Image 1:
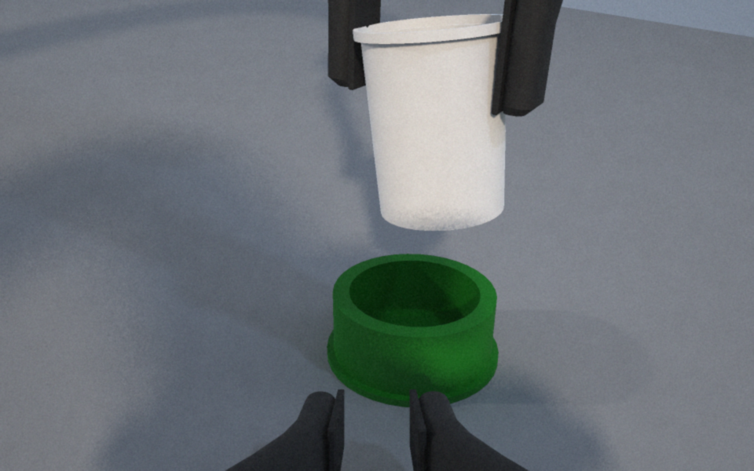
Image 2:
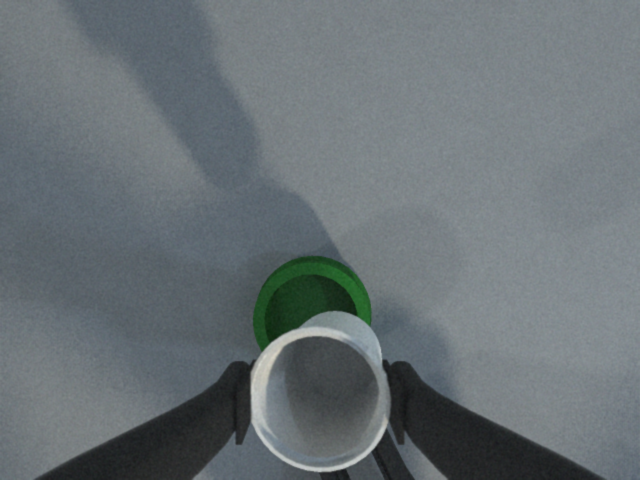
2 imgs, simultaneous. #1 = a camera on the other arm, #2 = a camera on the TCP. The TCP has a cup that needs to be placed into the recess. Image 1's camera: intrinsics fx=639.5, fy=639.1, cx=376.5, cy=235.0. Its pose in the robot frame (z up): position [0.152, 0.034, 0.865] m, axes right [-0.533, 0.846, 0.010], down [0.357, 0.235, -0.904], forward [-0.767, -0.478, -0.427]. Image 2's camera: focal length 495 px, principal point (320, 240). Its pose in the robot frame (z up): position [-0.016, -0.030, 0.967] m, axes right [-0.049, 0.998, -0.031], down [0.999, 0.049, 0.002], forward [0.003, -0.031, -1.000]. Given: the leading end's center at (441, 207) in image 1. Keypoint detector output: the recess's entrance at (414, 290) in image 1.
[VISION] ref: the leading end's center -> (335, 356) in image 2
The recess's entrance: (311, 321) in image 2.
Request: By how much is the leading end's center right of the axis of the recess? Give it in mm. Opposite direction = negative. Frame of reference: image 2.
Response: +9
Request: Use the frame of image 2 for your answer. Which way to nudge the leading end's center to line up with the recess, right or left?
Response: left
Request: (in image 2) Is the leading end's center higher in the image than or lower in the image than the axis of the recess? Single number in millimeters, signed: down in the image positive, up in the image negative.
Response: +7
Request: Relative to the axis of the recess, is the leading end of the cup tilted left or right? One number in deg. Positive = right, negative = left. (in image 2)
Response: +6
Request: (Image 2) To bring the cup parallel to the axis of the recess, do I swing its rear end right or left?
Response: right
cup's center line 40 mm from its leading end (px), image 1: (433, 35)
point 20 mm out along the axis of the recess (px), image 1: (417, 224)
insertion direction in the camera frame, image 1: [-0.01, 0.90, 0.43]
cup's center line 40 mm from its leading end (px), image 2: (318, 395)
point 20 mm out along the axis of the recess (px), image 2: (308, 330)
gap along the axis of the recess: 29 mm
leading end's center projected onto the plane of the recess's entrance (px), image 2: (335, 338)
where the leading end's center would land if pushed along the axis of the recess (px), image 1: (435, 310)
